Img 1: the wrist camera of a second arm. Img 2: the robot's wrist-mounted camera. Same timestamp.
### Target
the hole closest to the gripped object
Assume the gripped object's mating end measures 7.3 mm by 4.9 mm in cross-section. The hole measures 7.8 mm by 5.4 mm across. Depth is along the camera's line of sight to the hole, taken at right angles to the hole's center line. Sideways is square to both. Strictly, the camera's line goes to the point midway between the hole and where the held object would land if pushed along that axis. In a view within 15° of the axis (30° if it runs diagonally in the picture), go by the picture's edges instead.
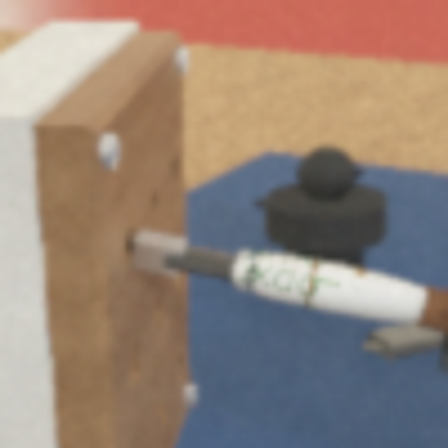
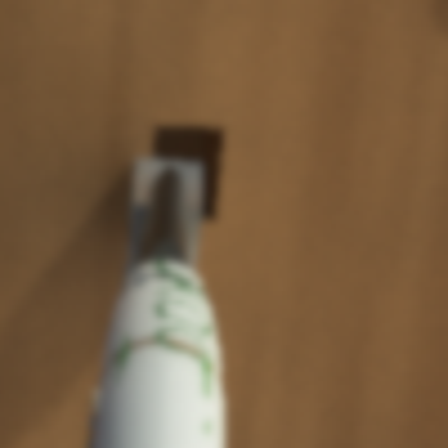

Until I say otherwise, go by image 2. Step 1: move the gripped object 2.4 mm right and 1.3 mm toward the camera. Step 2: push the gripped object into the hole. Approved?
No. Tilt the gripped object's tail end 8.7° right and 5.0° away from the camera, pivoting on its tip. Then make that move, and slide it straight in.
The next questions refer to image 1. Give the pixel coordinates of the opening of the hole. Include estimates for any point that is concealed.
[130, 243]
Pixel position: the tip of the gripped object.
[136, 248]
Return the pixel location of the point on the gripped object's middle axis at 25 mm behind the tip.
[266, 274]
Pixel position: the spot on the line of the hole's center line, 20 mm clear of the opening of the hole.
[237, 246]
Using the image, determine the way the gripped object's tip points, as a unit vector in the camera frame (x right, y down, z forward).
[-0.97, -0.21, 0.09]
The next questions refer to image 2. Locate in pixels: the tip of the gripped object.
[163, 203]
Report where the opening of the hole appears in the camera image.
[185, 174]
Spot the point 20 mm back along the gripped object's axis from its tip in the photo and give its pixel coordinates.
[160, 318]
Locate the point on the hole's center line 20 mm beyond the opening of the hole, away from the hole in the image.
[236, 290]
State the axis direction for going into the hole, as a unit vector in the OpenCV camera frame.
[-0.12, -0.48, 0.87]
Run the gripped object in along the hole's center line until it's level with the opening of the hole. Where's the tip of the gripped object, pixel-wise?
[162, 200]
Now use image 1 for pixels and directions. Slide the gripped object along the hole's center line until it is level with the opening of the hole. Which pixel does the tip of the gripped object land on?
[132, 248]
